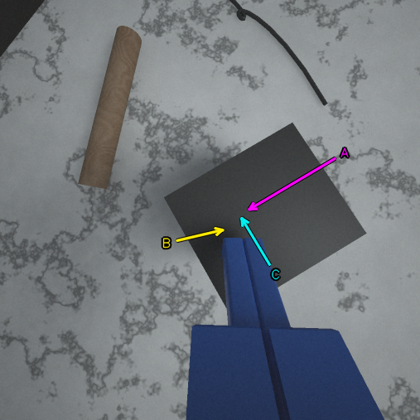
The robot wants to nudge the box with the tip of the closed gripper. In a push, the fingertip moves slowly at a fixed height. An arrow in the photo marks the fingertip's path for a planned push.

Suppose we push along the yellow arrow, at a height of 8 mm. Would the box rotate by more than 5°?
Yes.
